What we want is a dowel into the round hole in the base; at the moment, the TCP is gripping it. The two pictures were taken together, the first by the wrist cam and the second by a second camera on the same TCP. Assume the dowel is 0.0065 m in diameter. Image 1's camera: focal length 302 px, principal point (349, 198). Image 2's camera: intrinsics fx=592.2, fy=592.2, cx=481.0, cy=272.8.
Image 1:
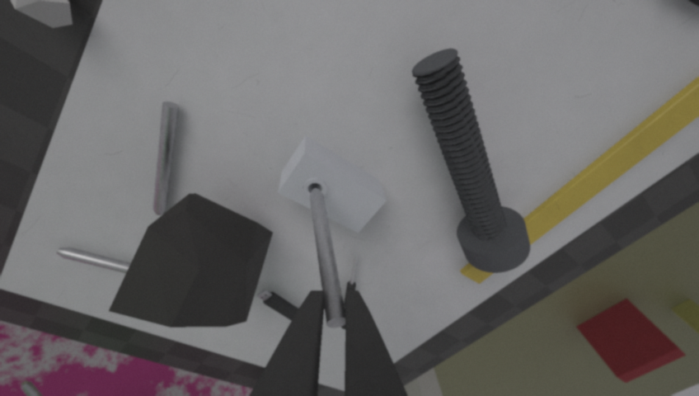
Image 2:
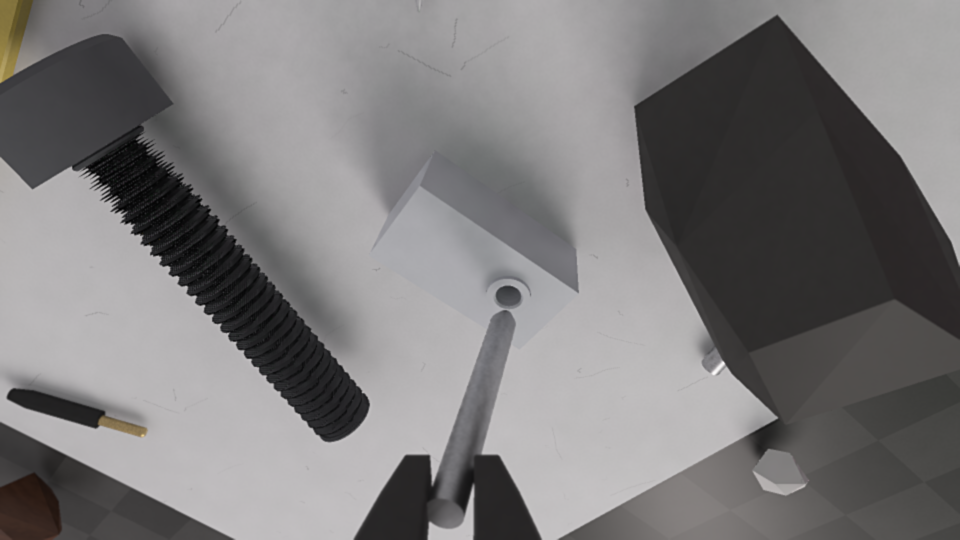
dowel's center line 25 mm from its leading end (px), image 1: (321, 230)

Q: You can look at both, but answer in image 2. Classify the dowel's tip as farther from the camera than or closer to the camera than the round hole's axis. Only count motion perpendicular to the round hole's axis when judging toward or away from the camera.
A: farther

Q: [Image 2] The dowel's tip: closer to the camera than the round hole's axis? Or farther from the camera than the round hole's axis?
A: farther

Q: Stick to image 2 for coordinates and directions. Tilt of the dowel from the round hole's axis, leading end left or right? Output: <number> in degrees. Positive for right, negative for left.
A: 6
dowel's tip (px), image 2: (505, 316)
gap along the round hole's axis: 5 mm
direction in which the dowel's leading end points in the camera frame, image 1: [-0.19, -0.65, 0.73]
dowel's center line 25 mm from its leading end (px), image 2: (488, 371)
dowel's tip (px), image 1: (315, 191)
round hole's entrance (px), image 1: (315, 189)
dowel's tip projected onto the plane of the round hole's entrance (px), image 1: (315, 185)
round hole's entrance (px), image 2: (508, 297)
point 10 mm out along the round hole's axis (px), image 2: (505, 321)
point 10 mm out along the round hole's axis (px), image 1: (315, 200)

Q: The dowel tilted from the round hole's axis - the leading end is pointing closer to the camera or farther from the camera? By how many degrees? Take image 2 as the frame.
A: 8° farther

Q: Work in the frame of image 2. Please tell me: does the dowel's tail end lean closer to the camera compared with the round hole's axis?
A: yes
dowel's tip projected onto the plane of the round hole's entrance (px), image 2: (506, 304)
